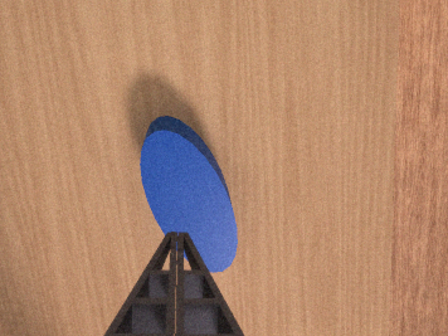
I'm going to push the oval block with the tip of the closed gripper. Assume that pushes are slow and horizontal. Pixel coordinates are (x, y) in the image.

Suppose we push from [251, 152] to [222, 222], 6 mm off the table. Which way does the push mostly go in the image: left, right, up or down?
down

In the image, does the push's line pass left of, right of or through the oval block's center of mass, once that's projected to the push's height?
Right of it

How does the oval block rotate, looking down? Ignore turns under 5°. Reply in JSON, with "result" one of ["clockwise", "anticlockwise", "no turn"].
{"result": "clockwise"}
